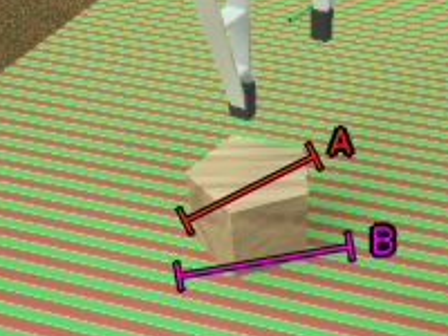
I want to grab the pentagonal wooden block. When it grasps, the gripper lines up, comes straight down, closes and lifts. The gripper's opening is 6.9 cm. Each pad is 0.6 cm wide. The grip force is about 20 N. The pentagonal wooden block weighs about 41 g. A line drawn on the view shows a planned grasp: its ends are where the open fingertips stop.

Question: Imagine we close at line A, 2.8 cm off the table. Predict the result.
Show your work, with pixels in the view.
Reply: Open fingertips: (185, 220) and (314, 156)
Way in: clear.
The fingers overlap it by 0.9 cm from their tips.
Width at the pads: 4.9 cm
Once gripped, the pads press on it head-on.
Weight: about 41 g
Center of mass: (253, 204), 0.4 cm horizontally from the middle of where it's gripped
The pads can hold that.
Answer: It's held firmly, and lifts cleanly.
